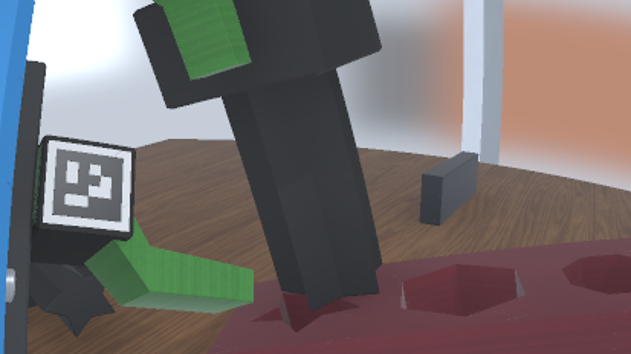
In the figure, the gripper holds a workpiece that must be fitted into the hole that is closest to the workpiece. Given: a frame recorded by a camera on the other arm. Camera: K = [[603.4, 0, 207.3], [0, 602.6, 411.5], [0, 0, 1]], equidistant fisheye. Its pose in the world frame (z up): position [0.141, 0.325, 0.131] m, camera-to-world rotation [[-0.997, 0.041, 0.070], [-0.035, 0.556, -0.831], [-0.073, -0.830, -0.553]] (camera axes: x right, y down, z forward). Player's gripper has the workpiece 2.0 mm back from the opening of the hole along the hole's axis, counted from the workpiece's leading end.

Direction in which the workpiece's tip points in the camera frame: [0.31, 0.78, 0.54]
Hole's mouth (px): [306, 306]
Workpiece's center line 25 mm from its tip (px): [319, 218]
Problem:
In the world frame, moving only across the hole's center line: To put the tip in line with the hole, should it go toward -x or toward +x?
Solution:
+x
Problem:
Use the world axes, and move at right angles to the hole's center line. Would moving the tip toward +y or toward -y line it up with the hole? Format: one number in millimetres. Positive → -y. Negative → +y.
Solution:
-8.4
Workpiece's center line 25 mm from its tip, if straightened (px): [320, 216]
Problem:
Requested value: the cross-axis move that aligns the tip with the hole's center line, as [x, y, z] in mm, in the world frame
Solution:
[11.6, 8.4, -2.1]
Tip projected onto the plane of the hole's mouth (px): [337, 290]
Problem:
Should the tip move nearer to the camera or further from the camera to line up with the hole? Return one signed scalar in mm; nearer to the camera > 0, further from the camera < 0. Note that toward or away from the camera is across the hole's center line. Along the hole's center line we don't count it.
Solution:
8.9
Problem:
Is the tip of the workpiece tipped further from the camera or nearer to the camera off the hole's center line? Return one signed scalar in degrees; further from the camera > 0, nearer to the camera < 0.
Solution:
4.7
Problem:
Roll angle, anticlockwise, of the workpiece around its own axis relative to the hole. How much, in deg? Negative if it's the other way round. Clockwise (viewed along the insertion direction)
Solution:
-18.6
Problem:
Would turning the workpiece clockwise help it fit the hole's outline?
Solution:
No.
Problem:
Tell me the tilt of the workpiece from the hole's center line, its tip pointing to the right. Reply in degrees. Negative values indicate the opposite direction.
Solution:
0.9
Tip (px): [336, 285]
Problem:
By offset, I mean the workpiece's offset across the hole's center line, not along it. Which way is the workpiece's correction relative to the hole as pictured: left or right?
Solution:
Left
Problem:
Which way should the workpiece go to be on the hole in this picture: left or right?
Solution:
left
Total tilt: 4.8°
